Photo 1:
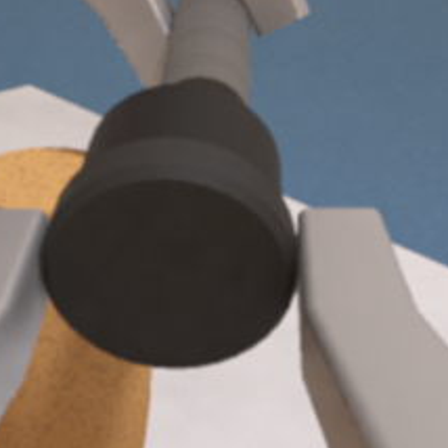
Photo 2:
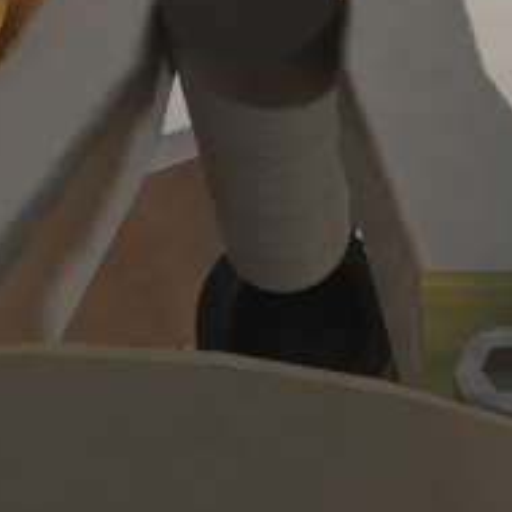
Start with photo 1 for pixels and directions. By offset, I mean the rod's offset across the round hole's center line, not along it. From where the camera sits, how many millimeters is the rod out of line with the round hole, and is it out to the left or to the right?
2 mm, to the right
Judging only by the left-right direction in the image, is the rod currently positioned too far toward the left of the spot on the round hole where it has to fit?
No
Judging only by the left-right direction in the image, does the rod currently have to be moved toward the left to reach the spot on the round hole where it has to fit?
Yes
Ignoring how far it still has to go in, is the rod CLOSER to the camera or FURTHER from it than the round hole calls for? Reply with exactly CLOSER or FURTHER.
FURTHER
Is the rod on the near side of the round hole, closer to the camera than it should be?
No
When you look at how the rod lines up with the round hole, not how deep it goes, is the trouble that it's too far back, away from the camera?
Yes
